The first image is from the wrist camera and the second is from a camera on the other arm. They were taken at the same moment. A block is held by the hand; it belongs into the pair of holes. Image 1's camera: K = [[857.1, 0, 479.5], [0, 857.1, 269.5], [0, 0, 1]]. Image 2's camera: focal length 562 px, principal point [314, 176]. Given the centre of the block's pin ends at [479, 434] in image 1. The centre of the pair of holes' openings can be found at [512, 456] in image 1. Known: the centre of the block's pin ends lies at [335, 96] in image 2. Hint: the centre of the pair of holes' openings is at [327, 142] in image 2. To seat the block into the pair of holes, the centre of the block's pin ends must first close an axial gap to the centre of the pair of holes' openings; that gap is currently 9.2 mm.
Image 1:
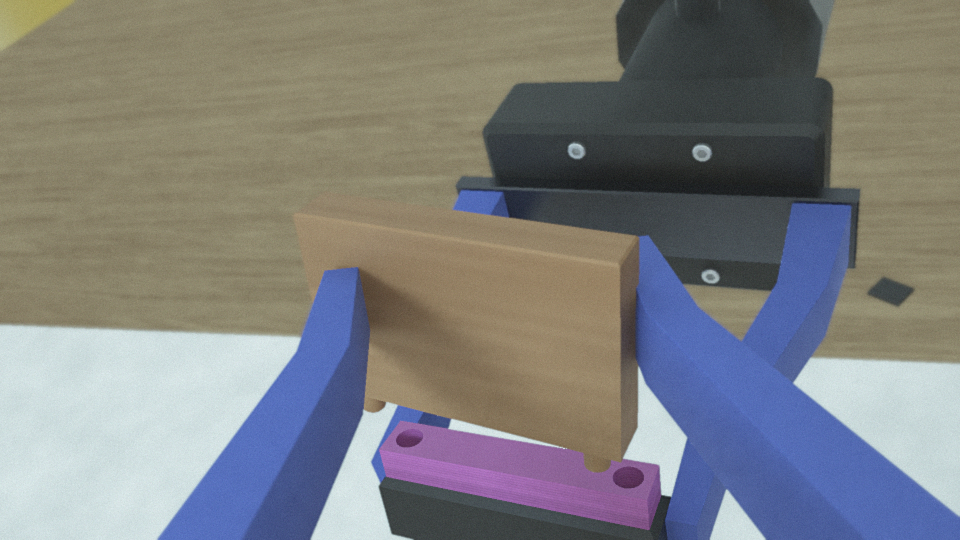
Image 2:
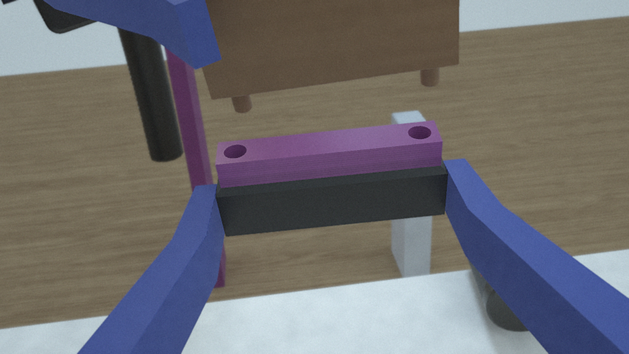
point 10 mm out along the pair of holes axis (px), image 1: [505, 415]
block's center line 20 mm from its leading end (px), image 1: [469, 344]
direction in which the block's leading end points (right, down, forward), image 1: [0.09, 0.86, 0.50]
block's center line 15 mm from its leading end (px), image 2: [327, 39]
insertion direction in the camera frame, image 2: [0.08, 0.77, 0.63]
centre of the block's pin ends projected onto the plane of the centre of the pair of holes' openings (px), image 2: [337, 128]
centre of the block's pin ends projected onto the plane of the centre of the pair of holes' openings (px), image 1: [486, 472]
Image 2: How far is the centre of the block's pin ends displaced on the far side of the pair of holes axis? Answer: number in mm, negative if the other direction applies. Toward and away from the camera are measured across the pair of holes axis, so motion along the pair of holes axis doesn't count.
5.4
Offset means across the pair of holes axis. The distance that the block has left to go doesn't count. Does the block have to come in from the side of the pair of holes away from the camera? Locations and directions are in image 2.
Yes
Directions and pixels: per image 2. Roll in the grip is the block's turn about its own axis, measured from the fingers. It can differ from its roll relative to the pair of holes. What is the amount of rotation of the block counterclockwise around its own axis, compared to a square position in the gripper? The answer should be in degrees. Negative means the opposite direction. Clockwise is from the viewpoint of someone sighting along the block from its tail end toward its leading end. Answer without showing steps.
-30
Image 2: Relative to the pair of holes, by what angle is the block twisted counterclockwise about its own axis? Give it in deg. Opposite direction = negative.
-3
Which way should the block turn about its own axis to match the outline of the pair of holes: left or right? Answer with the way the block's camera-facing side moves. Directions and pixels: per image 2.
right
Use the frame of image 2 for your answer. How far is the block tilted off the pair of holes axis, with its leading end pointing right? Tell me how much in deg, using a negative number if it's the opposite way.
4
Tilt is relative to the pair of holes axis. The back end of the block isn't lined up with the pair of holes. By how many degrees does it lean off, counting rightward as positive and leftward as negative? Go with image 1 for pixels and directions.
+3°
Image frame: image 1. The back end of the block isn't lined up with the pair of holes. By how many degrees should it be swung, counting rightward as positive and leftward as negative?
-3°
